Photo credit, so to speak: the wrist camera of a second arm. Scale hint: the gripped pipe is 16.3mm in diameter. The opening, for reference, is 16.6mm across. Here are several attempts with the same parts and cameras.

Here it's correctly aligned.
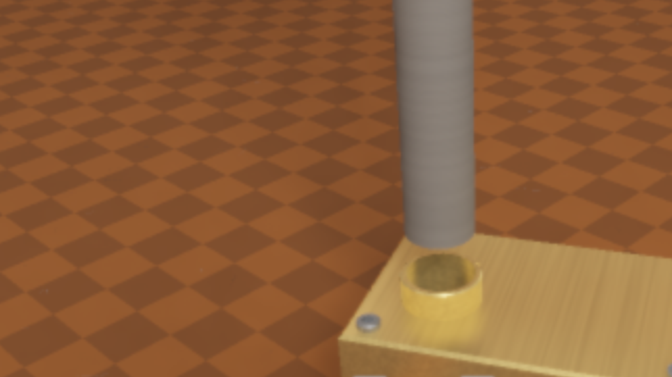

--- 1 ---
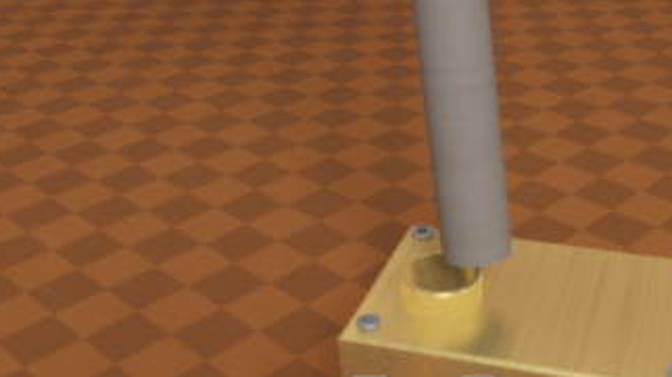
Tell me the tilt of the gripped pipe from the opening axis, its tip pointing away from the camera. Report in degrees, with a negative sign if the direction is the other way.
-10

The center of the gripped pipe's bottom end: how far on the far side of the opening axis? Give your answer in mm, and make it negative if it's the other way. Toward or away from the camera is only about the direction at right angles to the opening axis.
0.5

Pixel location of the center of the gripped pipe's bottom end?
(477, 254)

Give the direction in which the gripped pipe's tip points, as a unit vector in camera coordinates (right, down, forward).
[0.12, 0.93, 0.33]

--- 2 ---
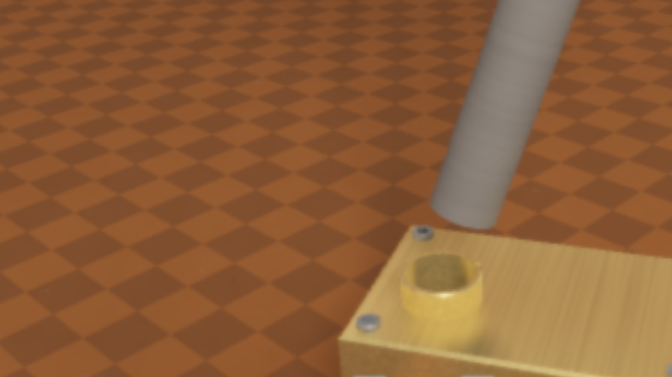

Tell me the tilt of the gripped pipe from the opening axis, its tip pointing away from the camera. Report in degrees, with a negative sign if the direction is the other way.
-5

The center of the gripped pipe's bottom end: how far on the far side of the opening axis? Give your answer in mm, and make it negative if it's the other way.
4.5

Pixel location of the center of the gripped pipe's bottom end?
(463, 211)

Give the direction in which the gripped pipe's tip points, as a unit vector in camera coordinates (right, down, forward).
[-0.29, 0.86, 0.42]

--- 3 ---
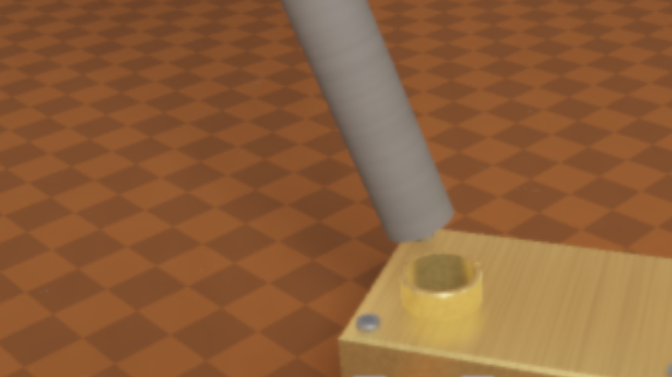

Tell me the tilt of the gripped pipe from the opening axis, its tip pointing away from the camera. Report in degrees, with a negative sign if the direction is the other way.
-4

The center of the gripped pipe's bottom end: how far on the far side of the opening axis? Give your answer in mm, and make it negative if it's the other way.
-2.3

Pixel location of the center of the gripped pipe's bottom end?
(420, 222)

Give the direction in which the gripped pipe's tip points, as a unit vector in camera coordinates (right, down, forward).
[0.36, 0.84, 0.41]

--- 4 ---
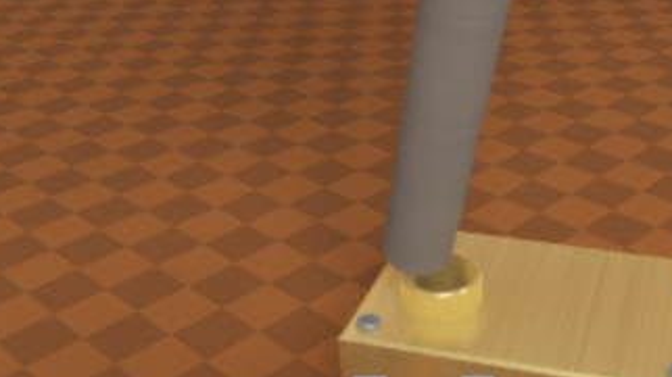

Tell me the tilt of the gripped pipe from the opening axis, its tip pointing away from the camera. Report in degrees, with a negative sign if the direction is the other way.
18

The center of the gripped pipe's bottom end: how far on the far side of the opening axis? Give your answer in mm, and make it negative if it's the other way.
-1.8

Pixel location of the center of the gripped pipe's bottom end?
(417, 248)

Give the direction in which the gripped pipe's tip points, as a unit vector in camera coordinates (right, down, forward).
[-0.13, 0.66, 0.74]

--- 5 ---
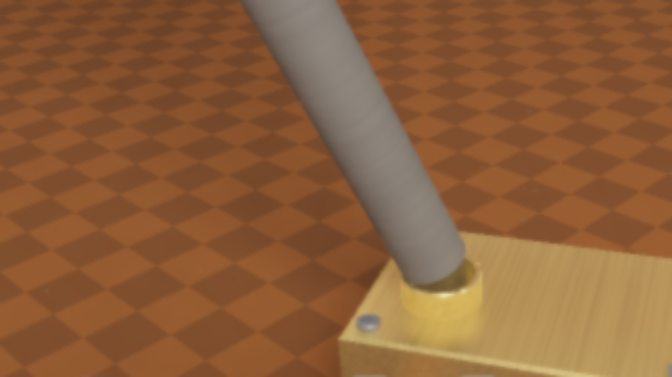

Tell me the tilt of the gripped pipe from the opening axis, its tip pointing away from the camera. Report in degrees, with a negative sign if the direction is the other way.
7

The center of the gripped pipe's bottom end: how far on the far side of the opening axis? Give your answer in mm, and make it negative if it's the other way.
-0.7

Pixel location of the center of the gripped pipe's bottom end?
(433, 259)

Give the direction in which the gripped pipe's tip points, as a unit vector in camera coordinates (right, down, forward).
[0.40, 0.73, 0.55]

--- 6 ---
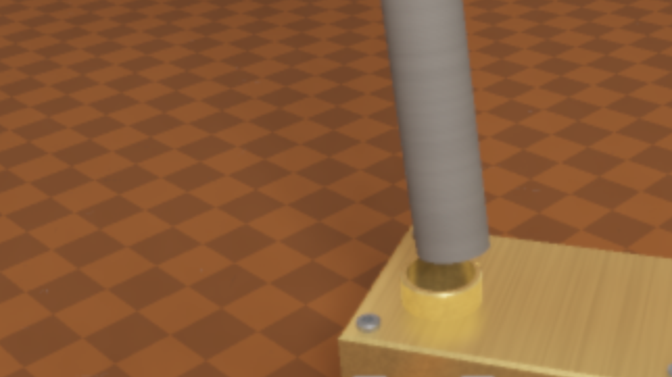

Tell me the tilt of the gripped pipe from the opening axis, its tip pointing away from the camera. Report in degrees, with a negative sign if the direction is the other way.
-9

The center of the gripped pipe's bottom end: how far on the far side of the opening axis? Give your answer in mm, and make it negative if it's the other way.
-10.8

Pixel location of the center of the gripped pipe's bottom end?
(453, 248)

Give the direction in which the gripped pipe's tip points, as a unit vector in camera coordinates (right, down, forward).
[0.13, 0.93, 0.35]

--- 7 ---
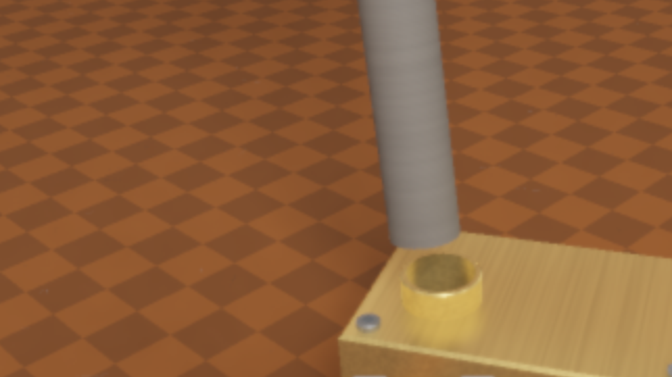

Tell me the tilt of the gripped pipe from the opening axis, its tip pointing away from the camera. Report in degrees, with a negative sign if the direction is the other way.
-9

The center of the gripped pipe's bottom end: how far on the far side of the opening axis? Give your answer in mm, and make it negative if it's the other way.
-1.2

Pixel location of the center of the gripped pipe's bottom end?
(425, 235)

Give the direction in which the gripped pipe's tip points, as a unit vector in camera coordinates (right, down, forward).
[0.11, 0.93, 0.36]
